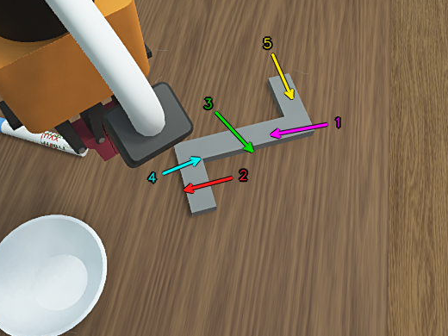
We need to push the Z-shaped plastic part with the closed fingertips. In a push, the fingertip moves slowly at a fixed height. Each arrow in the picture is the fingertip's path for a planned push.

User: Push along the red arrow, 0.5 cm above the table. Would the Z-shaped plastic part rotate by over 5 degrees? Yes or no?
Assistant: Yes
